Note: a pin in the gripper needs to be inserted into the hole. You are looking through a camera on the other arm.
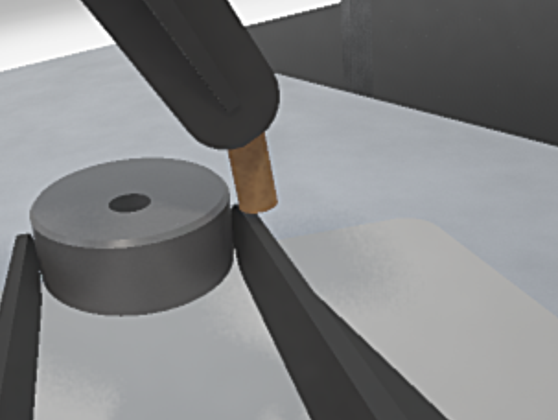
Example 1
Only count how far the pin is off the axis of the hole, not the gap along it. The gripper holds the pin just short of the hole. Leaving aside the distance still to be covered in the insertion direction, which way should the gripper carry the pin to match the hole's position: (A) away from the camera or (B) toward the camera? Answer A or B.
A
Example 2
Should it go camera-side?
No.
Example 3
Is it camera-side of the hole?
Yes.
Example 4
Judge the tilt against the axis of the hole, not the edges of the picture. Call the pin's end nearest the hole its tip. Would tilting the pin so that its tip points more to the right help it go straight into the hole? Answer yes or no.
no
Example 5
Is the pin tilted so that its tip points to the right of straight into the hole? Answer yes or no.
yes
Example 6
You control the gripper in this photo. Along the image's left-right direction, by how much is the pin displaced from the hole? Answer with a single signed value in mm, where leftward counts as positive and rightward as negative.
-29.0 mm
